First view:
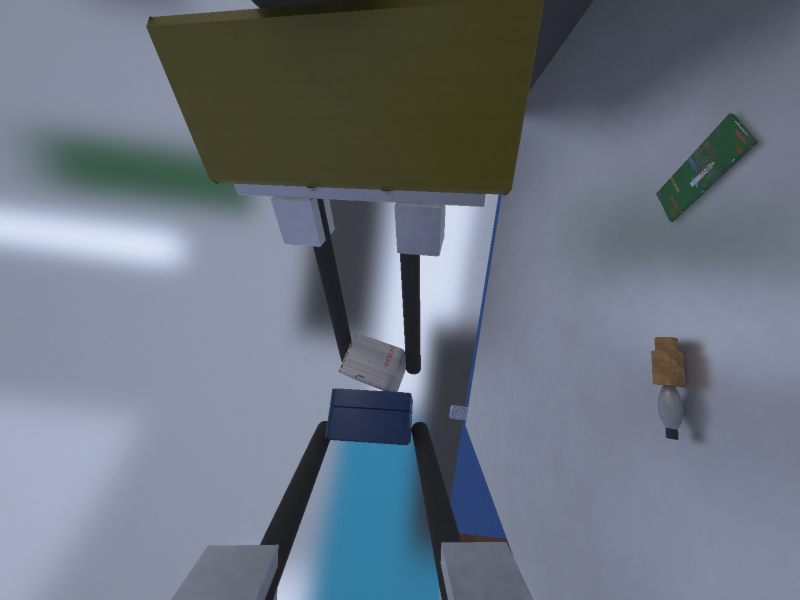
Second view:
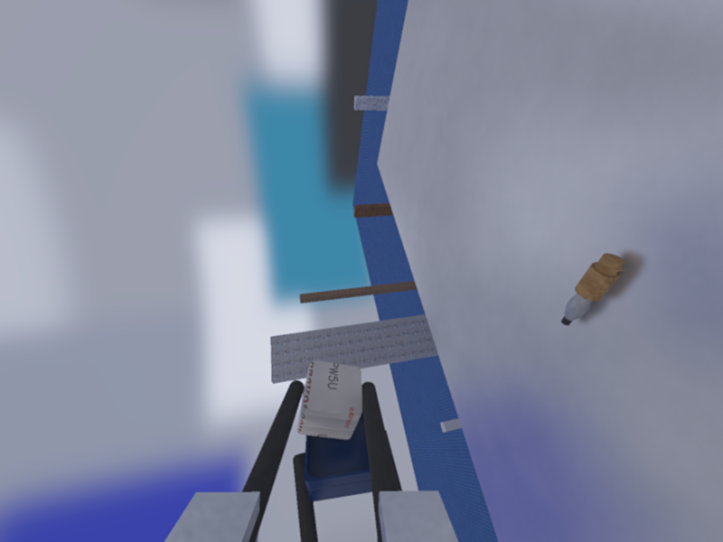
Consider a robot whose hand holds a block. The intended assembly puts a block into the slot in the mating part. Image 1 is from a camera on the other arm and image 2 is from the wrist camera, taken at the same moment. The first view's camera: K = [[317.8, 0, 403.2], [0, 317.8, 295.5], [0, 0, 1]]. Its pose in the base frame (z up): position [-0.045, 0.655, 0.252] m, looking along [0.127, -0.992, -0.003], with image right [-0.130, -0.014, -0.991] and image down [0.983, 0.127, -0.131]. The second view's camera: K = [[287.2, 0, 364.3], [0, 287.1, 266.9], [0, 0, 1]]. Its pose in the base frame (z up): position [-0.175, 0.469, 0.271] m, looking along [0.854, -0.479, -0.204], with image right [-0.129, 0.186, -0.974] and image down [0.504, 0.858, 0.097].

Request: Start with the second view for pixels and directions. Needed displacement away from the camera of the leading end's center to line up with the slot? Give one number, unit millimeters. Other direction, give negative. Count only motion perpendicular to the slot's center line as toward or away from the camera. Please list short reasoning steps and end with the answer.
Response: The second view: leading end at (326, 410), slot at (340, 438)
The first view: leading end at (368, 384), slot at (375, 394)
Let g be the gap along the axis, d the offset away from the second view's camera, and s the offset to the right in the second view
s ≈ -5.8 mm
In the second view it looks 17.7 mm out along the axis: 0.5 g + 0.87 d + 0.02 s = 17.7
In the first view it looks 6.4 mm out along the axis: 1.0 g - 0.1 d = 6.4
Solving: g = 8.0 mm, d = 15.9 mm
Final answer: -15.9
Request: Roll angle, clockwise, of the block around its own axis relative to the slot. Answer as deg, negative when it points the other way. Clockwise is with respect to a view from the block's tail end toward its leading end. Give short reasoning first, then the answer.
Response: Across its leading end, its midline runs from (300, 407) to (351, 413)
Matched to the slot, that would run from (300, 409) to (351, 411)
So it's rolled about 5° clockwise
Final answer: +5
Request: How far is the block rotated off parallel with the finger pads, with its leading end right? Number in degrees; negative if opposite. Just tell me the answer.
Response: -11
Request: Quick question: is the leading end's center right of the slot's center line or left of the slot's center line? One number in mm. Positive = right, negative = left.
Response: -5.8
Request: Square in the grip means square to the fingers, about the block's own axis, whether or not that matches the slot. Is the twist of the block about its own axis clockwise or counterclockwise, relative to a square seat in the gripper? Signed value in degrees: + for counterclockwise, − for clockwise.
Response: 0
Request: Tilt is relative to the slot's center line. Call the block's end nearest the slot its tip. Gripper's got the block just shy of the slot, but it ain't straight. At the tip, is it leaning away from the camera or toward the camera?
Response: Away
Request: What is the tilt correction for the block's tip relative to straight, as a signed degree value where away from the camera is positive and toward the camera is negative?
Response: -5°
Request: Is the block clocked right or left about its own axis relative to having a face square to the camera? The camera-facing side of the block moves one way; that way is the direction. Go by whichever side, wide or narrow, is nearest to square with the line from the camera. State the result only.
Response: Right
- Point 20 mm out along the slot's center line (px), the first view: (378, 362)
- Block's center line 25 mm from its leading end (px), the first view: (382, 349)
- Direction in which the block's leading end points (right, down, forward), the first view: [-0.35, 0.88, -0.31]
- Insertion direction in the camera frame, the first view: [-0.06, 0.92, -0.39]
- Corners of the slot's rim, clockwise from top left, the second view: (309, 413), (367, 405), (376, 468), (306, 479)
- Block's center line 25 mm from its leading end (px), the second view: (334, 387)
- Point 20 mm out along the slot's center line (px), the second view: (337, 419)
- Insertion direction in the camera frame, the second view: [0.04, 0.86, 0.50]
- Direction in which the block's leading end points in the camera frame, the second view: [-0.26, 0.83, 0.49]
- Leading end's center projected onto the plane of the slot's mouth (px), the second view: (327, 417)
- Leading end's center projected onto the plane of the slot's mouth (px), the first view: (367, 396)
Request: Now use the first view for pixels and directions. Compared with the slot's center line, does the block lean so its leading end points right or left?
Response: Left
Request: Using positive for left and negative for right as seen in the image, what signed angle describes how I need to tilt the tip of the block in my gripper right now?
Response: -17°
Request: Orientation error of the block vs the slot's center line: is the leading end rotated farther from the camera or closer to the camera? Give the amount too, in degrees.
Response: Farther, 5°
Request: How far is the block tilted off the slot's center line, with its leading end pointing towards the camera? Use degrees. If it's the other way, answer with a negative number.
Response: -5
